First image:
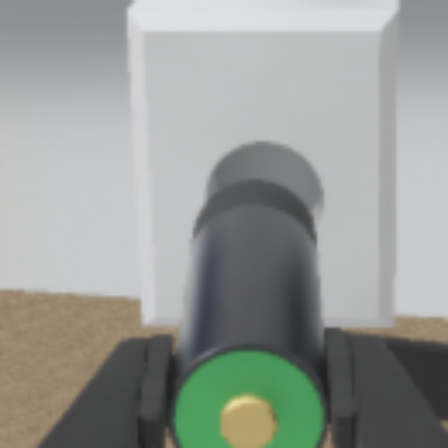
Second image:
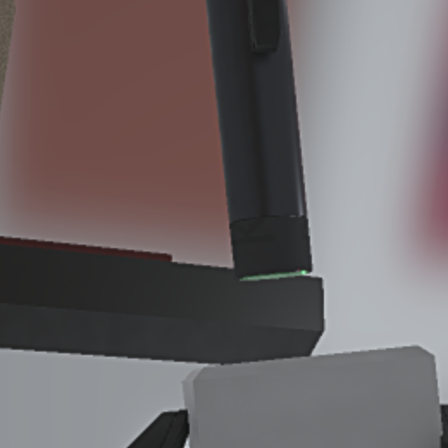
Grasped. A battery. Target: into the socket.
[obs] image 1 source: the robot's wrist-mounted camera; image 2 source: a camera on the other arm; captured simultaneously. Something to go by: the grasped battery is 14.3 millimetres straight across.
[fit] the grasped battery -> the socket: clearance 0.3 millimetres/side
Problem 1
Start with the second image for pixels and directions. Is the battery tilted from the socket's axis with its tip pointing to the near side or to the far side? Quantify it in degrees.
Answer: Far side, 4°
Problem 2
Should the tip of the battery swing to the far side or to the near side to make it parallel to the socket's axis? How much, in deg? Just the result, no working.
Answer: Near side, 4°
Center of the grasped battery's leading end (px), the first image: [254, 238]
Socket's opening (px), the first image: [264, 199]
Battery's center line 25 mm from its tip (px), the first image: [252, 316]
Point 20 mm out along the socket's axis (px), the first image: [251, 250]
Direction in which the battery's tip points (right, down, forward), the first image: [-0.02, -0.36, 0.93]
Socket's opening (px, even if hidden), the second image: [283, 360]
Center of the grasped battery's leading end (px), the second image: [274, 276]
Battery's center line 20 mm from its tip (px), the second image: [262, 164]
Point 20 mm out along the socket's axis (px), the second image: [271, 250]
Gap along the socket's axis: 15 mm
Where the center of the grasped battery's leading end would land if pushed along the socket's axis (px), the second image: [283, 360]
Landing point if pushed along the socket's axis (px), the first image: [264, 199]
